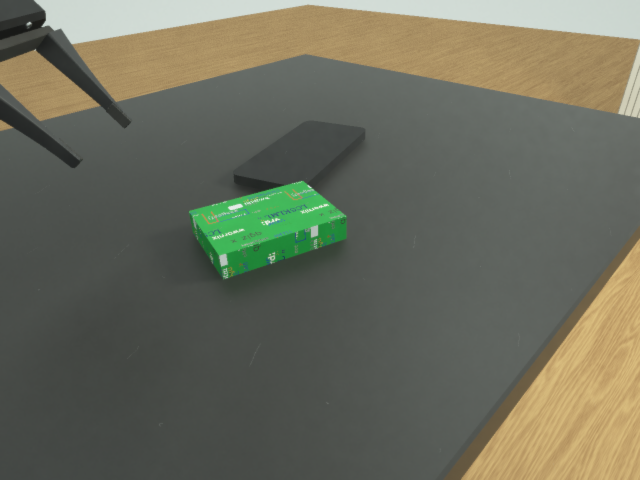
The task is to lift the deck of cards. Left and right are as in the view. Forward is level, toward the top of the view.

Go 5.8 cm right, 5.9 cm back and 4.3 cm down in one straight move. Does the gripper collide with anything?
No
